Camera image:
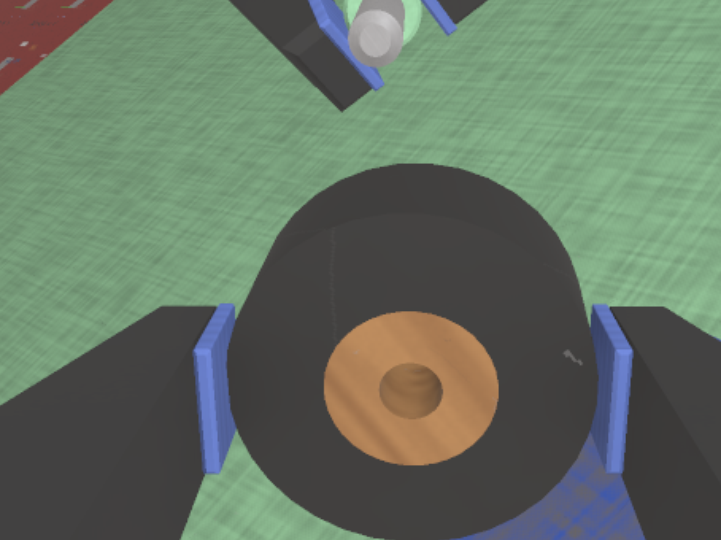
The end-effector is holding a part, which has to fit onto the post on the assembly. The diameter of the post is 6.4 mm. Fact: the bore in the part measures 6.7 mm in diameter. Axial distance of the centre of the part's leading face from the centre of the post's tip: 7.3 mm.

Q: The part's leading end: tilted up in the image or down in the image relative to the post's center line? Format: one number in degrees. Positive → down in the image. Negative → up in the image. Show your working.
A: Leading end at (418, 320)
10 mm back along its center line: (414, 357)
If it were straight, that would be at (419, 354)
The difference has a component of 3.2 px down in the image
At about 8.15 px/mm, that's 3.2 / 8.15 = 0.4 mm
Its tail end leans asin(0.4 / 10) = 2° that way, so its leading end points up in the image
Answer: -2

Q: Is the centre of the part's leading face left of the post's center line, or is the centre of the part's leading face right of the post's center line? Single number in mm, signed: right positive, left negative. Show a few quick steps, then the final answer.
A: Leading end at (418, 320), post at (375, 40)
Gap along the axis ≈ 7.3 mm
Pushed straight on, it lands at (418, 298)
Its miss has a component of 40.6 px right
Scale that way ≈ 8.3 px/mm
Offset = 40.6 / 8.3 = 4.9 mm
Answer: +4.9

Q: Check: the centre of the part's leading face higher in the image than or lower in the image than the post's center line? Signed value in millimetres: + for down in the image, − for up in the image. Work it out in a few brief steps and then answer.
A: Leading end at (418, 320), post at (375, 40)
Gap along the axis ≈ 7.3 mm
Pushed straight on, it lands at (418, 298)
Its miss has a component of 257.1 px down in the image
Scale that way ≈ 8.18 px/mm
Offset = 257.1 / 8.18 = 31.4 mm
Answer: +31.4

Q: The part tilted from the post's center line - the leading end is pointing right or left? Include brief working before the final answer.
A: Leading end at (418, 320)
10 mm back along its center line: (414, 357)
If it were straight, that would be at (419, 354)
The difference has a component of 4.5 px left
At about 8.93 px/mm, that's 4.5 / 8.93 = 0.5 mm
Its tail end leans asin(0.5 / 10) = 3° that way, so its leading end points right
Answer: Right

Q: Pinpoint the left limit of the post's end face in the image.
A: (359, 40)

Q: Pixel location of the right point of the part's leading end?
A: (581, 323)

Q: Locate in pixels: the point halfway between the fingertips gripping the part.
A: (413, 360)

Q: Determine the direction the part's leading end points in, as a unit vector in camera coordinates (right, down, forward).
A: [0.04, -0.46, 0.89]

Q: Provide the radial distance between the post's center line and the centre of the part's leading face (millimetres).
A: 31.8 mm
